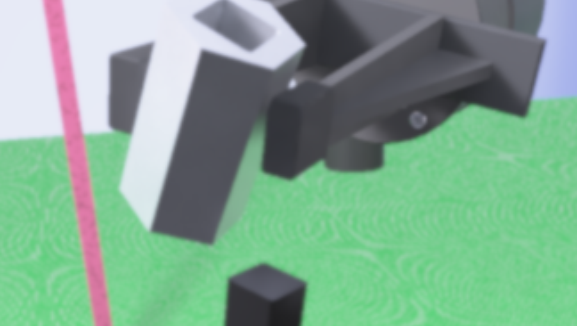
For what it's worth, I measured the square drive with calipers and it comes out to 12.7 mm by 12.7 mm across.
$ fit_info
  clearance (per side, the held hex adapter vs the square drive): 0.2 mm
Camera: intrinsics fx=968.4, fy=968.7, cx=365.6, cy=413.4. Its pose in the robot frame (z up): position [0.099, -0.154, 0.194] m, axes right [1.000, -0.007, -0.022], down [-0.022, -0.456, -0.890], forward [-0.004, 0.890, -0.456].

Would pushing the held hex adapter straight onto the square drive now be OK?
No. Tilt the held hex adapter's tail end 12° left and 16° away from the camera, pivoting on its leading end. Turn it 14° clockwise, as seen from its tail end. Move the held hex adapter 20 mm right and 19 mm toward the camera. Then guide it straight on.
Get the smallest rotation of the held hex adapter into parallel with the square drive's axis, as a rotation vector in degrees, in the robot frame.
[-14, -13, 1]
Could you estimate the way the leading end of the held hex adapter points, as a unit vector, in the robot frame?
[-0.38, 0.35, -0.85]
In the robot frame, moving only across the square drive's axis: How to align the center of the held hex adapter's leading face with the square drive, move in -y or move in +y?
-y
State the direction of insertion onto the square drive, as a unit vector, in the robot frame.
[-0.17, 0.12, -0.98]
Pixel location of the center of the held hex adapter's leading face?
(181, 204)
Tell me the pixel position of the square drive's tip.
(267, 280)
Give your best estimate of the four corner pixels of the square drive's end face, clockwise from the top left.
(225, 278), (263, 261), (309, 282), (272, 300)
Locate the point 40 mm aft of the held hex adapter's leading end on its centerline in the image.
(230, 46)
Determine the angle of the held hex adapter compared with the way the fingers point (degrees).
100°
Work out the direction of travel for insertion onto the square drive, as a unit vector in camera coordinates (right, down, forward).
[-0.15, 0.82, 0.55]
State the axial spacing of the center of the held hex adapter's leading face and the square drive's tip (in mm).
7 mm
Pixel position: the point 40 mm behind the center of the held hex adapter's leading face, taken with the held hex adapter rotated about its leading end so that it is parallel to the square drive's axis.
(191, 15)
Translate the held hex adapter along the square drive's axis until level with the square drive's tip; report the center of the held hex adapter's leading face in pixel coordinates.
(180, 233)
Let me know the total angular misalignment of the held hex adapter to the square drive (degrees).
19°
